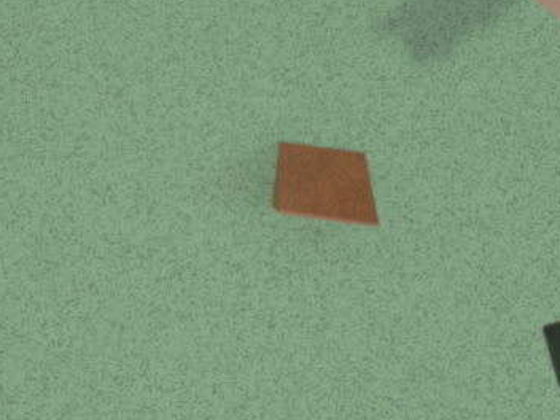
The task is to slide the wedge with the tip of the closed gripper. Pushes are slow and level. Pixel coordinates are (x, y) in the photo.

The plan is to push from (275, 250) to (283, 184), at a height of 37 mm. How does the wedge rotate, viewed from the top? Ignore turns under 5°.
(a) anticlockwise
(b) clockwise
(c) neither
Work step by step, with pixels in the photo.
In the photo, it goes mostly up.
The center of mass is at (321, 190). Projected to the push's height, it's at (329, 192).
The push's line passes left of the center of mass.
Pushing up, left of the center of mass, turns it clockwise.
Answer: b
